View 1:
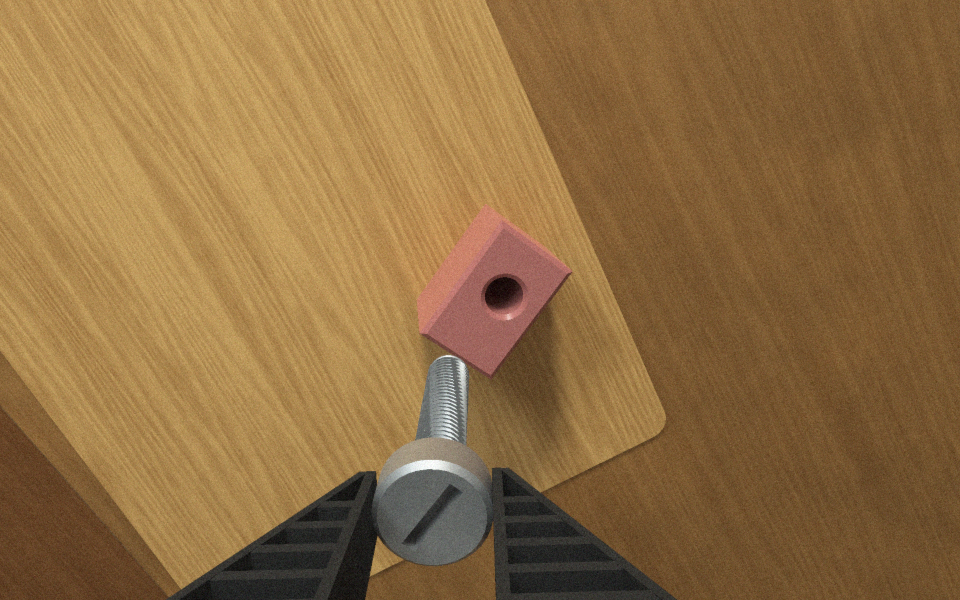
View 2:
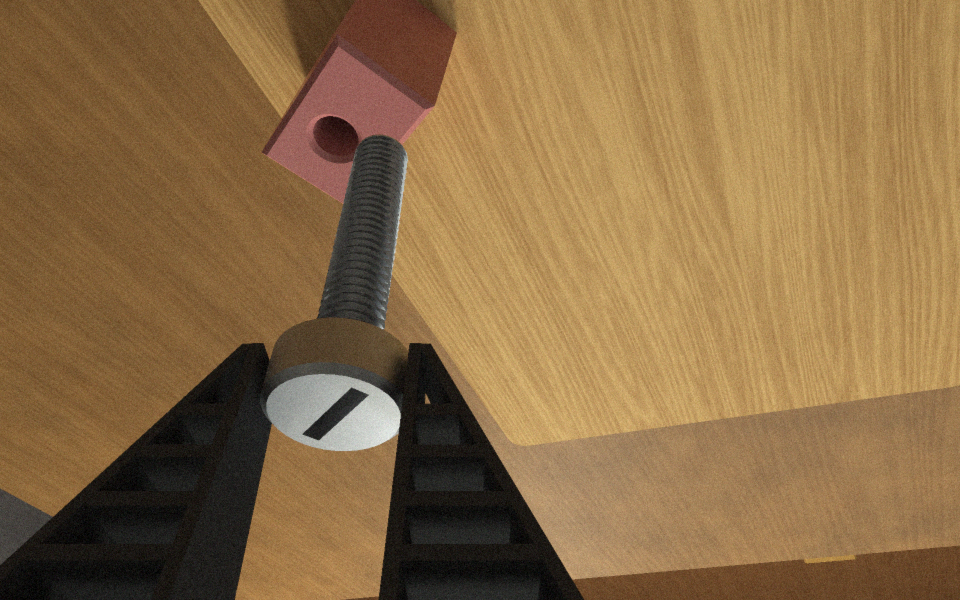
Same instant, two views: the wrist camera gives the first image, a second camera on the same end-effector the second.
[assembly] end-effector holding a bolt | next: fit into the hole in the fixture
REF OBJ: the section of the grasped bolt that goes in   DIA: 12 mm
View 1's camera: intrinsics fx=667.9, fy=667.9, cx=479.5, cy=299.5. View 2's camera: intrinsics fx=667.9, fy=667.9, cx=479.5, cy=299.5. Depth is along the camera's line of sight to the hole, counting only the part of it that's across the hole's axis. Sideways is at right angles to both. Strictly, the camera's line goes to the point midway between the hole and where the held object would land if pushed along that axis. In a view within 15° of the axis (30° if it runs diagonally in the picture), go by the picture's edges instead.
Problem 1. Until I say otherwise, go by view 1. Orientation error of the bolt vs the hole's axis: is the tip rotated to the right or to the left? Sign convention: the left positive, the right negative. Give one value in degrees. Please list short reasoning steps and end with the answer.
Tip at (448, 373)
50 mm back along its center line: (438, 461)
If it were straight, that would be at (464, 458)
The difference has a component of 25.4 px to the left
At about 4.66 px/mm, that's 25.4 / 4.66 = 5.5 mm
Its back end leans asin(5.5 / 50) = 6° that way, so its tip points to the right
Answer: -6

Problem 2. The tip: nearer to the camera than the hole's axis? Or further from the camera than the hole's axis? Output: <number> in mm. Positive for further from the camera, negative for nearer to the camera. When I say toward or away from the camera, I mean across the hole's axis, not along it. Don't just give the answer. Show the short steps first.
View 1: tip at (448, 373), hole at (504, 297)
View 2: tip at (381, 155), hole at (334, 139)
Let g be the gap along the axis, d the offset away from view 1's camera, and s the offset to the right in view 1
s ≈ -23.8 mm
In view 1 it looks 11.0 mm out along the axis: 0.29 g + 0.94 d + 0.18 s = 11.0
In view 2 it looks -1.6 mm out along the axis: 0.61 g - 0.55 d + 0.57 s = -1.6
Solving: g = 26.8 mm, d = 8.0 mm
Answer: 8.0
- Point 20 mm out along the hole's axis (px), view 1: (514, 314)
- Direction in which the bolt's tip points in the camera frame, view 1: [0.00, -0.27, 0.96]
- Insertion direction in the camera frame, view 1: [-0.11, -0.26, 0.96]
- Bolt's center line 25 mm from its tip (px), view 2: (368, 225)
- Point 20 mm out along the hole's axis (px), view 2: (313, 183)
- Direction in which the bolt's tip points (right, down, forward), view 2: [0.00, -0.71, 0.70]
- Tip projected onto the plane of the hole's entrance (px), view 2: (404, 95)
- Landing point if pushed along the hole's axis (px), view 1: (443, 343)

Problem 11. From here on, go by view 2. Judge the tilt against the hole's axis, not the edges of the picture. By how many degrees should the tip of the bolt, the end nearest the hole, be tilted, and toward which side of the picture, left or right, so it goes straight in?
5° to the right

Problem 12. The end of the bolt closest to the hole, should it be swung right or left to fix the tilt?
It should be swung right.
